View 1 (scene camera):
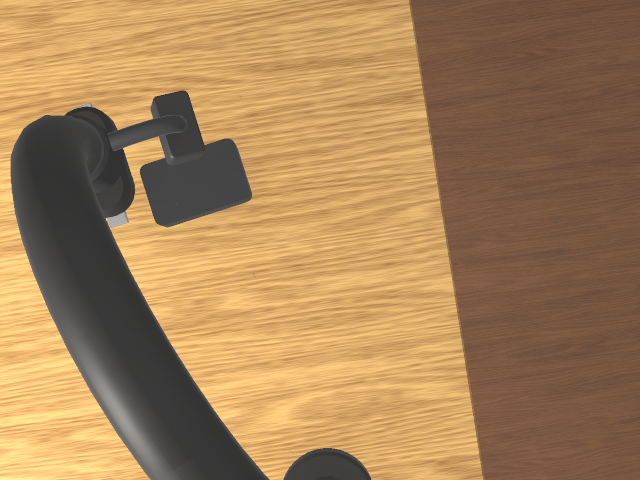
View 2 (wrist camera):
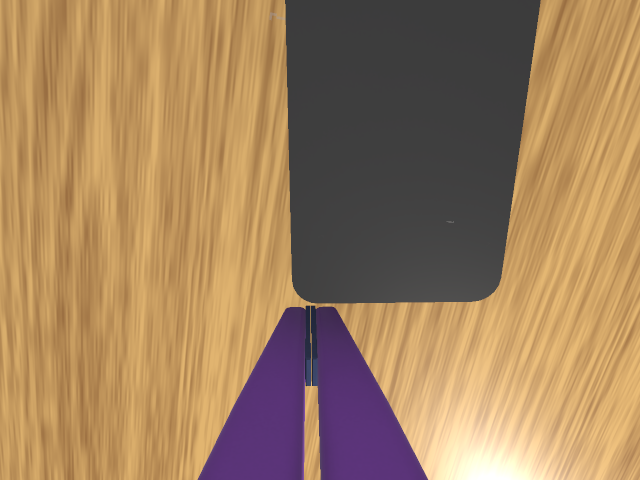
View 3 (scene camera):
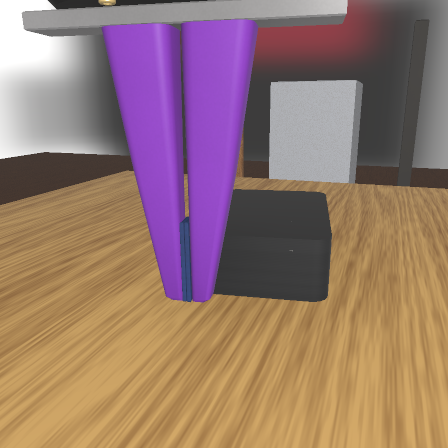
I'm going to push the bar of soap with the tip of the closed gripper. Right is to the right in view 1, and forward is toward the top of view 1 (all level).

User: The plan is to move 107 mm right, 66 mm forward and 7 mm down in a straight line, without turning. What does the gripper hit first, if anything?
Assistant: The bar of soap
